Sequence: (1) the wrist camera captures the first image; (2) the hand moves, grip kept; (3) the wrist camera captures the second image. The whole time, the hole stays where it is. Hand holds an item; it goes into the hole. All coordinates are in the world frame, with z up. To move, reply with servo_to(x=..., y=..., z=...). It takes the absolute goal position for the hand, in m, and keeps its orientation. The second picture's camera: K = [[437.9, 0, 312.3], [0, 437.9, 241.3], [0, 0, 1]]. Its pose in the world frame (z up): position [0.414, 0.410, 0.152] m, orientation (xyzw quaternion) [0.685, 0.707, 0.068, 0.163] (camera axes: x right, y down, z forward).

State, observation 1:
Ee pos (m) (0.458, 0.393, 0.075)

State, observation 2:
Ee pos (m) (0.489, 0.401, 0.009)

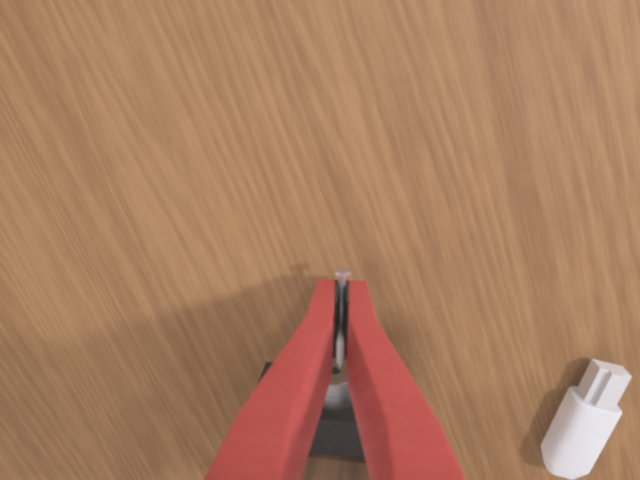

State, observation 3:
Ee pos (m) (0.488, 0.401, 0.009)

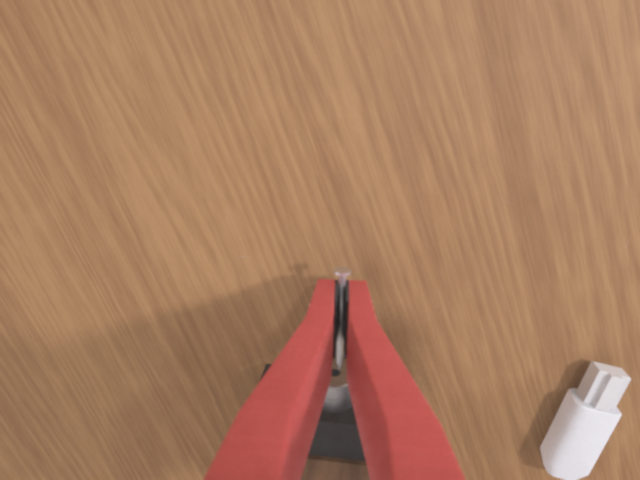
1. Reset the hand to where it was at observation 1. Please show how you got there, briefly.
Now at (0.488, 0.401, 0.009)
Move by (-0.030, -0.008, 0.066)
x: 0.488 - 0.030 = 0.458
y: 0.401 - 0.008 = 0.393
z: 0.009 + 0.066 = 0.075
Answer: servo_to(x=0.458, y=0.393, z=0.075)
